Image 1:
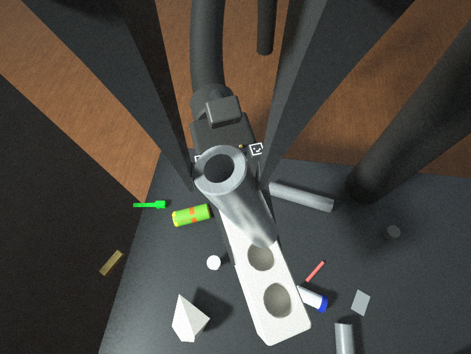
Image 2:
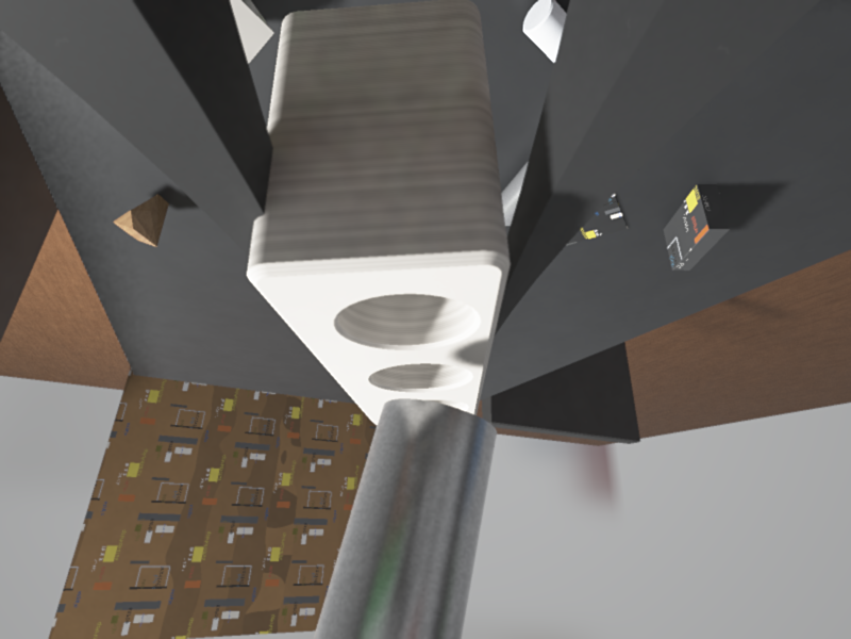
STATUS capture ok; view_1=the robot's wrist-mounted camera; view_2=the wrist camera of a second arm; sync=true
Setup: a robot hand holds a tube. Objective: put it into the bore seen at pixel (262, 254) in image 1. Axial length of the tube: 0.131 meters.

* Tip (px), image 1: [263, 232]
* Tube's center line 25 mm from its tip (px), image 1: [258, 225]
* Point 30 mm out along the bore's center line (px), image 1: [267, 249]
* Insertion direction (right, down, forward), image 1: [-0.02, 0.44, 0.90]
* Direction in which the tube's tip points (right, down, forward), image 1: [0.26, 0.43, 0.87]
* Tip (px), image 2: [438, 421]
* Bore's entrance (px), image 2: [420, 379]
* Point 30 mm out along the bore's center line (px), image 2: [423, 489]
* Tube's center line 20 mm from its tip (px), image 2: [418, 507]
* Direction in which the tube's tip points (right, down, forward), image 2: [0.24, -0.85, 0.46]
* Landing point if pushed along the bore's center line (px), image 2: [436, 360]
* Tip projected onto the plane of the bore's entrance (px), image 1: [261, 236]

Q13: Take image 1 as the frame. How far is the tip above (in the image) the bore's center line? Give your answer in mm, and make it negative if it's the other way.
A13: 17.8

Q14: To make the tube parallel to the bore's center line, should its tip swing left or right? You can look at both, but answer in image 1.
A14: Left
